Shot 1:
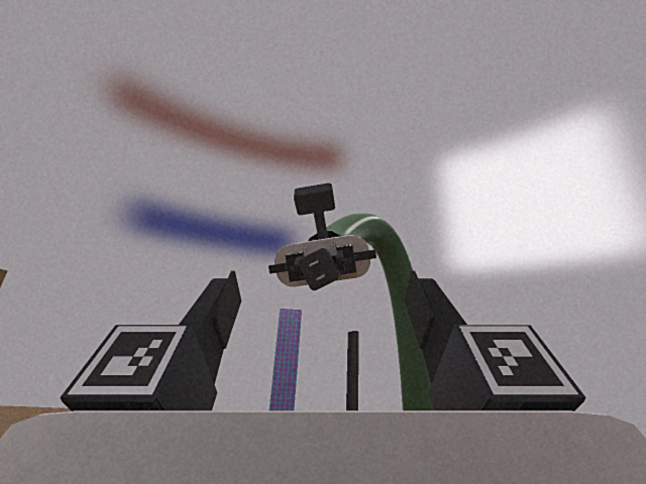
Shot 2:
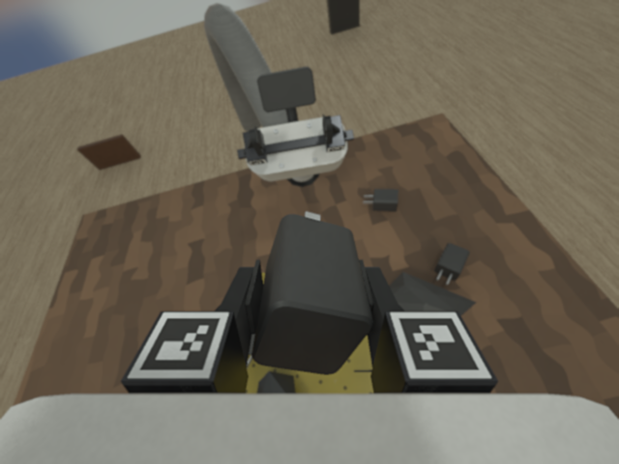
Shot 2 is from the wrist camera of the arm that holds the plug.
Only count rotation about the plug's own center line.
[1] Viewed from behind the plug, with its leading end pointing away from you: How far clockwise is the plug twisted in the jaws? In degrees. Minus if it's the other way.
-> 18
